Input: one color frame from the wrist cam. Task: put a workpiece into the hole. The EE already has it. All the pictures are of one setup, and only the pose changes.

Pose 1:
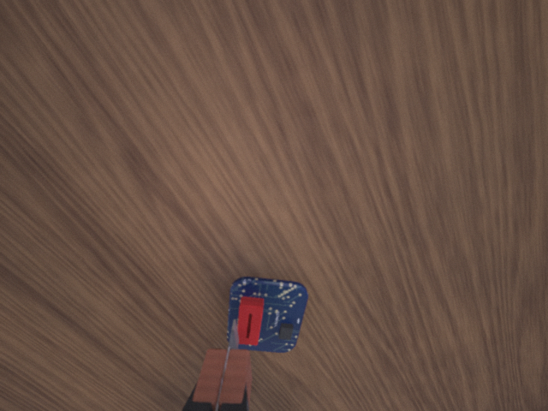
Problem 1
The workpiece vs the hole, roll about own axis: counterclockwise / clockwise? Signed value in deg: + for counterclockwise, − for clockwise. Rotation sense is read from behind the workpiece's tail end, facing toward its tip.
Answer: 8

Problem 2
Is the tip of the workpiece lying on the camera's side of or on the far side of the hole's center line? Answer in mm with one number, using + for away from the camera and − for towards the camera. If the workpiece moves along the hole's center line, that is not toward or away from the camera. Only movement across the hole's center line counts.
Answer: -5
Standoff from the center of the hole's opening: 6 mm

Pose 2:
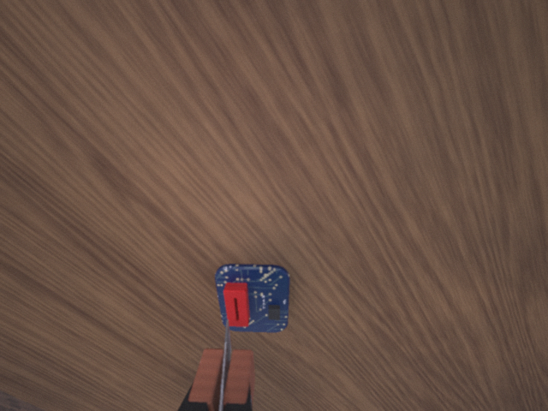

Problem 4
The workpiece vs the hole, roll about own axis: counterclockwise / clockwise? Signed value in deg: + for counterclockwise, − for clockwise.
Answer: 0

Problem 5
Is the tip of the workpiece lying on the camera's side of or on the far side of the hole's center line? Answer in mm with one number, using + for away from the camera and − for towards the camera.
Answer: -1
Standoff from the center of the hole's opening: 13 mm

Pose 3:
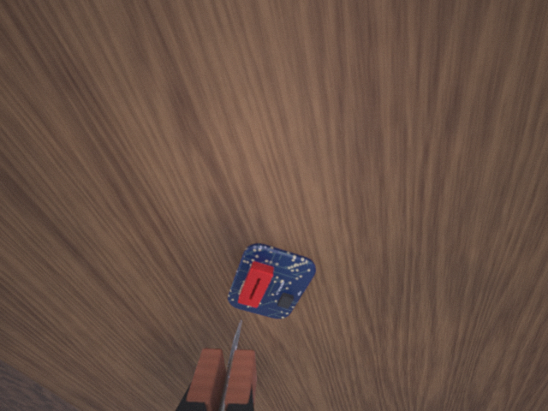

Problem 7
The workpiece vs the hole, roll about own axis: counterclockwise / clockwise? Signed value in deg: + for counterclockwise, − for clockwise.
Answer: 3

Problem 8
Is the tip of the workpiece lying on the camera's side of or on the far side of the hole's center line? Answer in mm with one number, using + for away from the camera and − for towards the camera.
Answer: 7
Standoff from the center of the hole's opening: 16 mm
